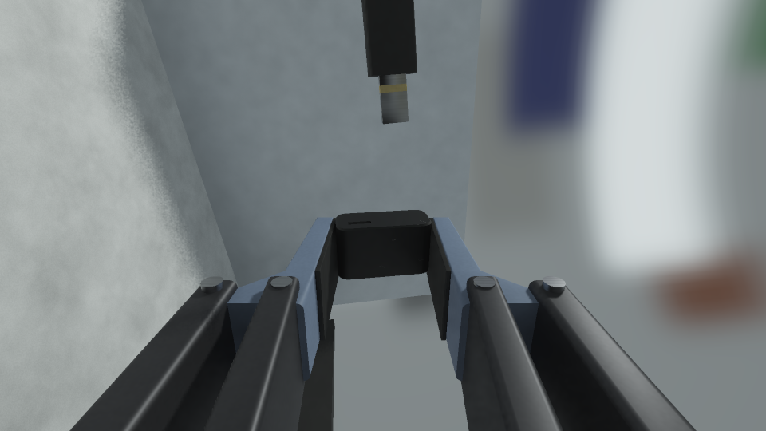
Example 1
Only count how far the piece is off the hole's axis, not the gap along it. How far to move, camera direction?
7 mm away from the camera.
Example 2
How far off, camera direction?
7 mm too close to the camera.
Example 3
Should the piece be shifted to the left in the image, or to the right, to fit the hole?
It should be shifted to the left.
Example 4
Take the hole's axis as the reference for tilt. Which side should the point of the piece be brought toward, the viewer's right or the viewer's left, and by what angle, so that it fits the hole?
The viewer's left, 5°
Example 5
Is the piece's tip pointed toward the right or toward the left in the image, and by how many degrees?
Toward the right, 5°
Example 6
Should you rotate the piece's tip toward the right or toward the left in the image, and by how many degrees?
Toward the left, 5°
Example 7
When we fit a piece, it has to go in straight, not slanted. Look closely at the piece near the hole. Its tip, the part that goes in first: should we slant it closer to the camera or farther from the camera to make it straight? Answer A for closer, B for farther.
B
